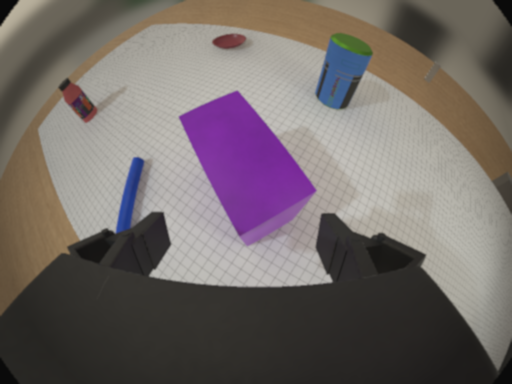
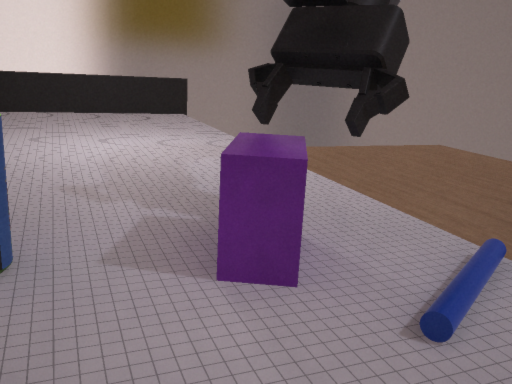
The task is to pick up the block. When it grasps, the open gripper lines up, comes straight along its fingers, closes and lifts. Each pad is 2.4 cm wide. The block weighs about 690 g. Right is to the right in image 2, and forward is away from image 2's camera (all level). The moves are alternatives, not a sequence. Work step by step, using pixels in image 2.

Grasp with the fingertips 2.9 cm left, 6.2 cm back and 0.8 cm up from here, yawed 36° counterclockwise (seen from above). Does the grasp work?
Open fingertips: (220, 117) and (331, 123)
Their height above the table: 12.0 cm
Way in: clear.
Between the pads: nothing. They close 1.7 cm short of it.
Answer: No.

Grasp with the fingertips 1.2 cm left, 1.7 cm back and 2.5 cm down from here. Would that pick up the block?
Open fingertips: (250, 144) and (335, 157)
Their height above the table: 8.8 cm
Way in: a finger hits the block at (246, 134).
Answer: No

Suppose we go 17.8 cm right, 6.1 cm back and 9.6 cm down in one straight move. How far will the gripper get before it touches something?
Path of the gripper's tip: (303, 122) to (501, 250)
Height above the table: 11.2 cm to 1.6 cm
Nothing is in the way.
Answer: All the way
